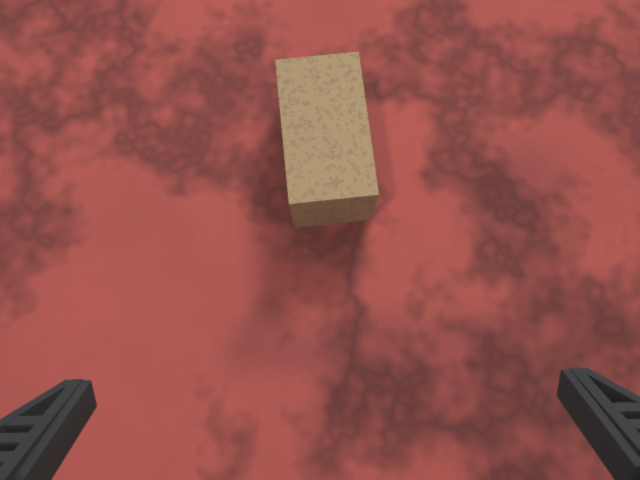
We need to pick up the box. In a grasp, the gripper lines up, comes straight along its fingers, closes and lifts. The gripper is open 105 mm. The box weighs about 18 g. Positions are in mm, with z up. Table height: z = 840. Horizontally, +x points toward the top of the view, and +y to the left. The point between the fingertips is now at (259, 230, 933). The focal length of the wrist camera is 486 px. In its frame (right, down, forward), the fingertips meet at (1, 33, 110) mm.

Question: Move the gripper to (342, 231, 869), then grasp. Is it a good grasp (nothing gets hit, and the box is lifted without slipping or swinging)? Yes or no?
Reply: Yes
